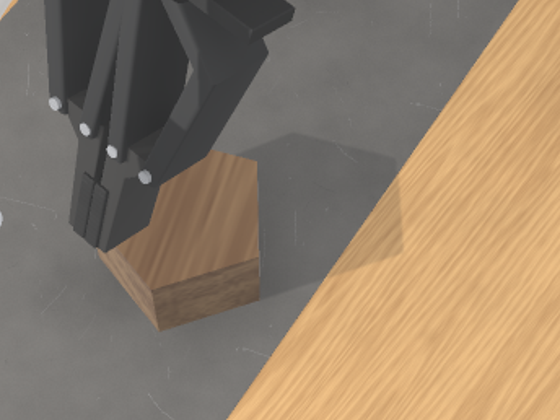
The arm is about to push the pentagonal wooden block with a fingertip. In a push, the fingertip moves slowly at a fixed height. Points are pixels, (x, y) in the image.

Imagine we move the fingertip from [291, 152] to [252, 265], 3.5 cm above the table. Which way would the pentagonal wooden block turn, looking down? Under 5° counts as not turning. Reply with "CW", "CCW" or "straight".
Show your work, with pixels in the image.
In the image, it goes mostly down.
The center of mass is at [185, 233]. Projected to the push's height, it's at [183, 218].
The push's line passes right of the center of mass.
Pushing down, right of the center of mass, turns it clockwise.
Answer: CW
